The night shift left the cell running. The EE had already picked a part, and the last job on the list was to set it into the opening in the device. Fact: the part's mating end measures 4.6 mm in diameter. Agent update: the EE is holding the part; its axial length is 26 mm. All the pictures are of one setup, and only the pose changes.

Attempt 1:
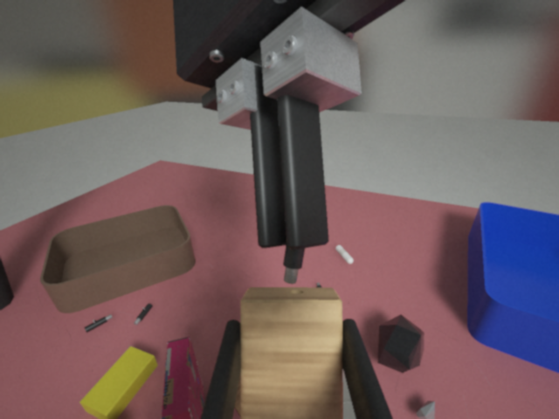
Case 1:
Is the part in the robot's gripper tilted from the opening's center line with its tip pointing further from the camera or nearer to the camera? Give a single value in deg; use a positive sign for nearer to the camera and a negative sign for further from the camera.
-10
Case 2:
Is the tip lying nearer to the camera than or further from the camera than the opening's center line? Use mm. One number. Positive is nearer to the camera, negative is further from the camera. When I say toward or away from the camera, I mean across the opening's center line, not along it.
1.8
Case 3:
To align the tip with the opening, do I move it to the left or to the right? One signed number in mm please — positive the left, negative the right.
-2.2
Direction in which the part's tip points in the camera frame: [-0.14, 0.98, 0.16]

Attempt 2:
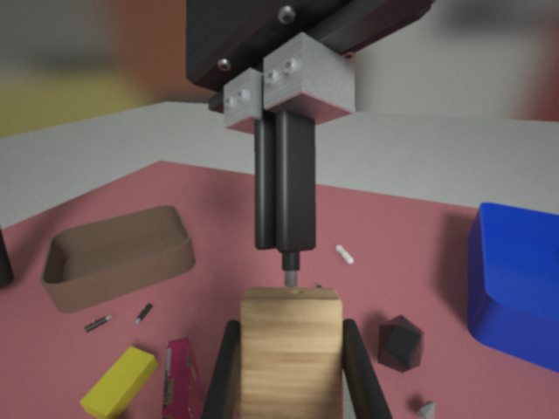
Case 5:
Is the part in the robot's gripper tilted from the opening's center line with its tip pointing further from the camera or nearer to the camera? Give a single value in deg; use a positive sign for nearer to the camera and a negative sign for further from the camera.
0
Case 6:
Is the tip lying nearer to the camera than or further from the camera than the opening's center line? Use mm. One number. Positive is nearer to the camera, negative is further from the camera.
-0.8
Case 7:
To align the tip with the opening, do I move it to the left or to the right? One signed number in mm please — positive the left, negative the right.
-1.9
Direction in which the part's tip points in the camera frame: [0.00, 1.00, -0.03]

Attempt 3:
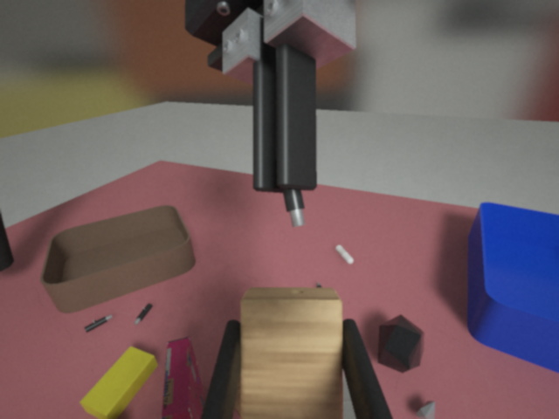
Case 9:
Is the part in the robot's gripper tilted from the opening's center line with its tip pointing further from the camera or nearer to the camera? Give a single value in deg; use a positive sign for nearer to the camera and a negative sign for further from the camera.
2
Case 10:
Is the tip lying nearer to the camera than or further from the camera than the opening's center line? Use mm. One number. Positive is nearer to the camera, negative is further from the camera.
1.0
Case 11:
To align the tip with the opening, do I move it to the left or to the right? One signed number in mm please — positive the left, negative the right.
1.0
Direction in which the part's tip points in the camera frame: [0.19, 0.98, -0.07]

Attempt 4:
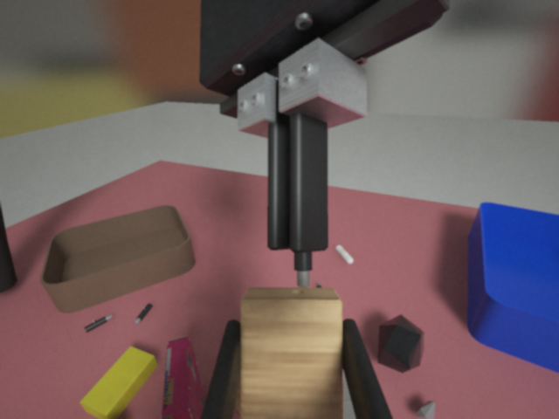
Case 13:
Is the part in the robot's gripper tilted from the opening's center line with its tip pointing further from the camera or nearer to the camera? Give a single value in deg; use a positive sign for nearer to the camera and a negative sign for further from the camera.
1
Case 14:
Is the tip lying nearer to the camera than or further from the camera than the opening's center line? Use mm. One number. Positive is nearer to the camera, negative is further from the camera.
-2.3
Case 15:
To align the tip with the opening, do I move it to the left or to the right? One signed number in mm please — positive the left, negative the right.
2.6
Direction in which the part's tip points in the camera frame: [0.02, 1.00, -0.04]

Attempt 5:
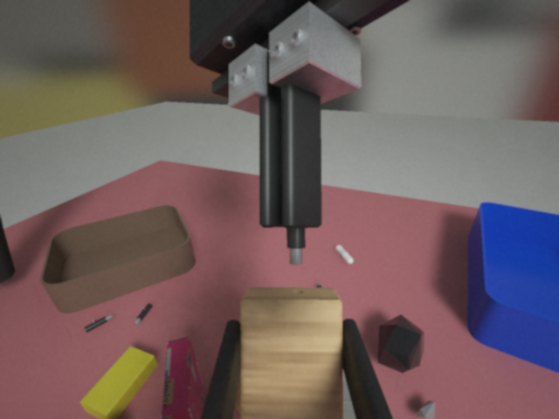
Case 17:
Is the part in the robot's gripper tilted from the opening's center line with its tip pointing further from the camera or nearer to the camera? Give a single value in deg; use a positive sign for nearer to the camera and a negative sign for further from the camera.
0
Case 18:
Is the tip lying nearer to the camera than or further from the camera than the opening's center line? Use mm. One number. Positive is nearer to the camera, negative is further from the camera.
0.0
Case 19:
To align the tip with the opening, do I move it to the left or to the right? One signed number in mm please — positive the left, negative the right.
0.0
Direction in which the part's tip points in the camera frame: [0.00, 1.00, -0.03]

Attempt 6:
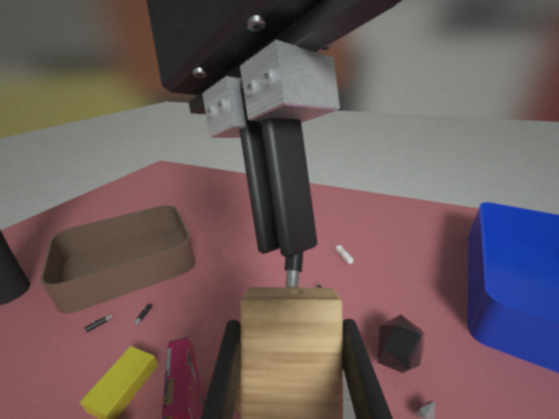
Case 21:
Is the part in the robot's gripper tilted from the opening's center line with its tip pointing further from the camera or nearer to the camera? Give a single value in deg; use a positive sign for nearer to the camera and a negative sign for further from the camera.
16
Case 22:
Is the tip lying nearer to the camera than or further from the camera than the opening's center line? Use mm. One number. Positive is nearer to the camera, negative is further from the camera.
-1.7
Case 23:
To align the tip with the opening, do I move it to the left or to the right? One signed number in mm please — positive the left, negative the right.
-1.7
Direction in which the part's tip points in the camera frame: [-0.10, 0.95, -0.30]

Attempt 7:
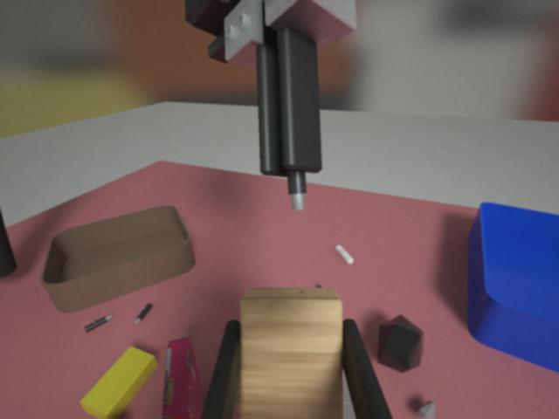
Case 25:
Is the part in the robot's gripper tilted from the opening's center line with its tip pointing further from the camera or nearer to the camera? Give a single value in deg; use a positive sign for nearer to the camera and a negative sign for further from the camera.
-4
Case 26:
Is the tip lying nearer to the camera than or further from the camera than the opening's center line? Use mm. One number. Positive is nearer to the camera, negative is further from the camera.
-1.0
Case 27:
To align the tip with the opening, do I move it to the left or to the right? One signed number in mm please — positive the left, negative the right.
1.1
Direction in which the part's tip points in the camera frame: [0.08, 1.00, 0.04]

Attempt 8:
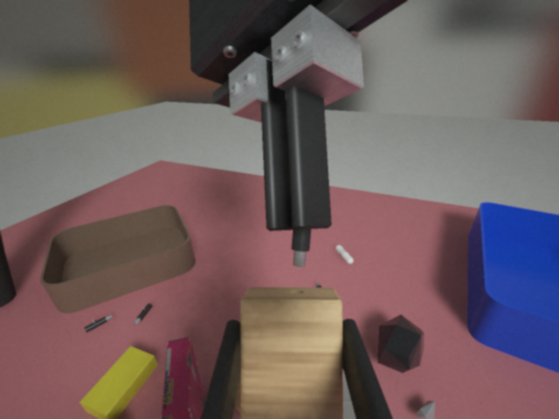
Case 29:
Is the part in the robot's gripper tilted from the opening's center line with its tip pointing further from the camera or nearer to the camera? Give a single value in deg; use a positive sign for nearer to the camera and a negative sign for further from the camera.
-5
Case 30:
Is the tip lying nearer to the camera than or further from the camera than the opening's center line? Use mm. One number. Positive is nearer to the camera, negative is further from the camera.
-1.3
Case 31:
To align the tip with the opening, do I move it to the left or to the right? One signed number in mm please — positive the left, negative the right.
1.0
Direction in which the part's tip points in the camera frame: [-0.08, 1.00, 0.06]
